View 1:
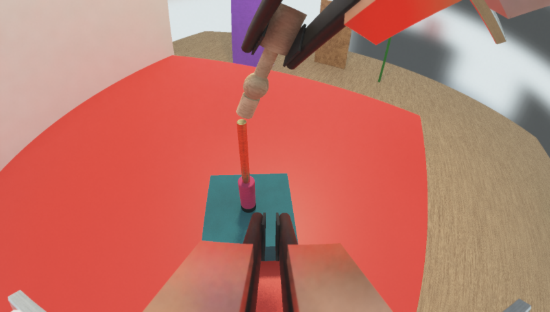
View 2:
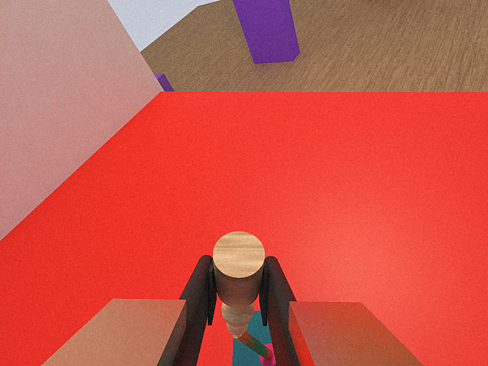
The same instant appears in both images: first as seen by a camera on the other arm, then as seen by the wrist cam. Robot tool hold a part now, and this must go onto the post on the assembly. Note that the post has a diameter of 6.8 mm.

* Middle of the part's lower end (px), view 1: [244, 114]
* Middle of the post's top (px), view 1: [241, 121]
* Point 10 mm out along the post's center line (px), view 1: [240, 108]
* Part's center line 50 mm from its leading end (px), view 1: [273, 46]
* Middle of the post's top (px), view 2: [236, 331]
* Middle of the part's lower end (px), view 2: [237, 323]
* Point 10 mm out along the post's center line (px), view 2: [229, 326]
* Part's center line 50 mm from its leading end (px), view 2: [238, 284]
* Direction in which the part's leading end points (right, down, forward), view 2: [-0.02, 0.70, 0.71]
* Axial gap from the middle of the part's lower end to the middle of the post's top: 4.1 mm
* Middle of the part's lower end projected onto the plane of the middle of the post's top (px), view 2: [240, 325]
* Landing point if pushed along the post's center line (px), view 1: [244, 118]
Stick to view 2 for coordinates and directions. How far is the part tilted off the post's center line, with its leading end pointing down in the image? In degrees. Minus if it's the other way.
1.6
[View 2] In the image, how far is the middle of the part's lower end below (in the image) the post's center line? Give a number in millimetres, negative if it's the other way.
-2.7
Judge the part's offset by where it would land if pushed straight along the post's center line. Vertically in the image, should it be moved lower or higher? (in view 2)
Lower
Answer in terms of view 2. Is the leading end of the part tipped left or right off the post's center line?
Left
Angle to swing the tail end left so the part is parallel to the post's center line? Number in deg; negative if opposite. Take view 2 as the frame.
21.8
